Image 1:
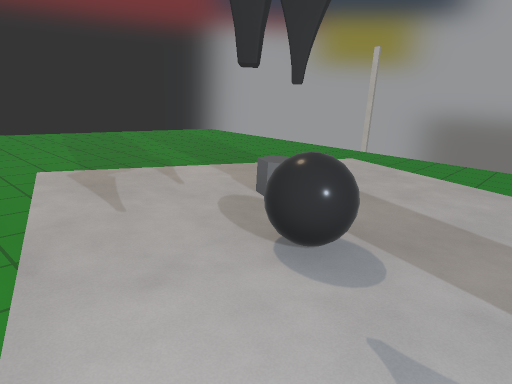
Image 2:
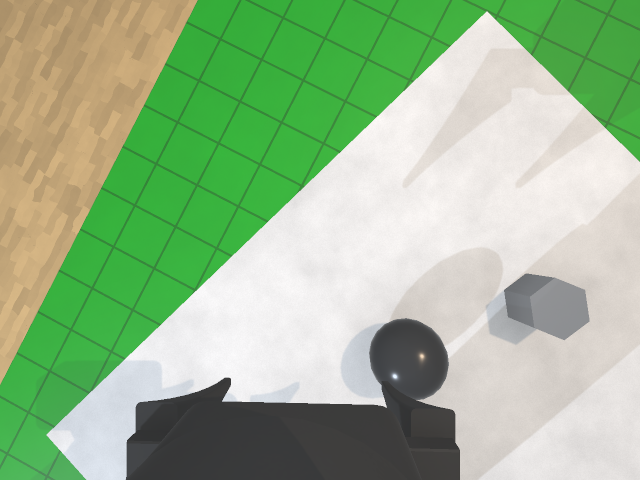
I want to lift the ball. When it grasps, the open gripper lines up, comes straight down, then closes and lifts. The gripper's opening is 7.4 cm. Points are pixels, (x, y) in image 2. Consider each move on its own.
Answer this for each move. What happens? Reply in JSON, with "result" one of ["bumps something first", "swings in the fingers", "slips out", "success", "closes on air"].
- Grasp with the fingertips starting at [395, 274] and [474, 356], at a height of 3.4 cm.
{"result": "closes on air"}
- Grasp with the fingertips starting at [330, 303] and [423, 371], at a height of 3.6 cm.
{"result": "bumps something first"}
